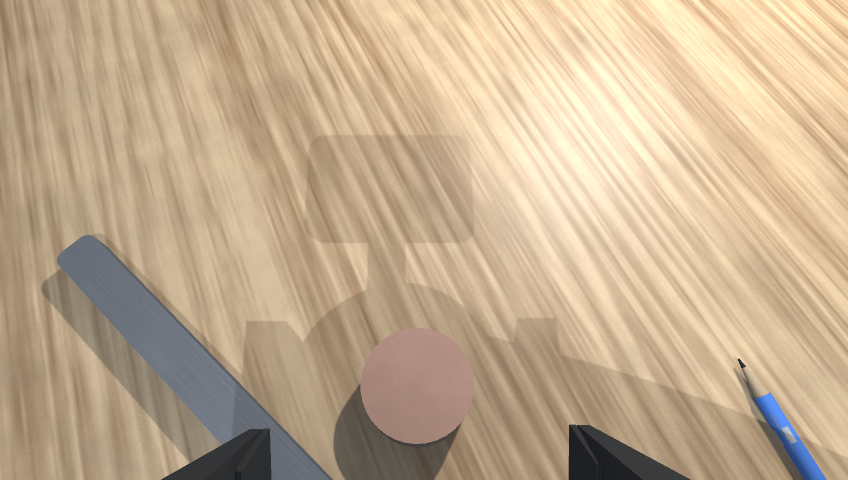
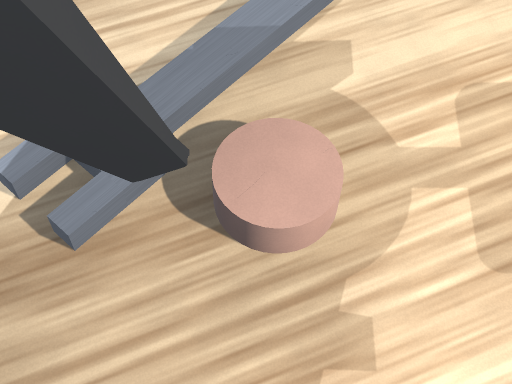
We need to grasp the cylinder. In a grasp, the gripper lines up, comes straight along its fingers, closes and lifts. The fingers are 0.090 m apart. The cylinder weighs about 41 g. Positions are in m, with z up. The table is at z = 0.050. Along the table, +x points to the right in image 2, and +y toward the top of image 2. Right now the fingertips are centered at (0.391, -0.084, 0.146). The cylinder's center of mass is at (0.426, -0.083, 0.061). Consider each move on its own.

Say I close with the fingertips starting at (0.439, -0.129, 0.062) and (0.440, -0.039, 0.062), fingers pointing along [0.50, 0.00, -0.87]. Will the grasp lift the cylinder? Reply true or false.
true

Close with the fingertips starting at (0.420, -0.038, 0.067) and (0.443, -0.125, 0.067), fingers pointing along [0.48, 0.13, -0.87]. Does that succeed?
Yes.

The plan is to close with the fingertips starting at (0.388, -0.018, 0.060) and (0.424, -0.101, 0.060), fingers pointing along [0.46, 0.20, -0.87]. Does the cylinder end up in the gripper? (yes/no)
no

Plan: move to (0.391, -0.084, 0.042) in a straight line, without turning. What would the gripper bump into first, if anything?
The wrench

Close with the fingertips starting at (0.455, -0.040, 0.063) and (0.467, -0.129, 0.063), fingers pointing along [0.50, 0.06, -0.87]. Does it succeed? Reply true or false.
false

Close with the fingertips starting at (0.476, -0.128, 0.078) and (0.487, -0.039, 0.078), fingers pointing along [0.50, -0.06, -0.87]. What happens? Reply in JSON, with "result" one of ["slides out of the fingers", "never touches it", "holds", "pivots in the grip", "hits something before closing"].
{"result": "never touches it"}

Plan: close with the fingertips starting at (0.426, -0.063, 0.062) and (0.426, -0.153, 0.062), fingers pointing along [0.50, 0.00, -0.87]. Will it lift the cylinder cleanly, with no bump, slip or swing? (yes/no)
no

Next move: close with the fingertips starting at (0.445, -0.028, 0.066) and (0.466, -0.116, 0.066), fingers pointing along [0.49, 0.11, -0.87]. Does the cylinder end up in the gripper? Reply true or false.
false

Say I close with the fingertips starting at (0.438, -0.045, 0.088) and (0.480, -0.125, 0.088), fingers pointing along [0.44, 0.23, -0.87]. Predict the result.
The fingers miss it, and close on air.

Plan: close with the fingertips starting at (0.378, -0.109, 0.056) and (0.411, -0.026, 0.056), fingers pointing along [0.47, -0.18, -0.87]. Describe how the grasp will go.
A finger hits the wrench on the way in.
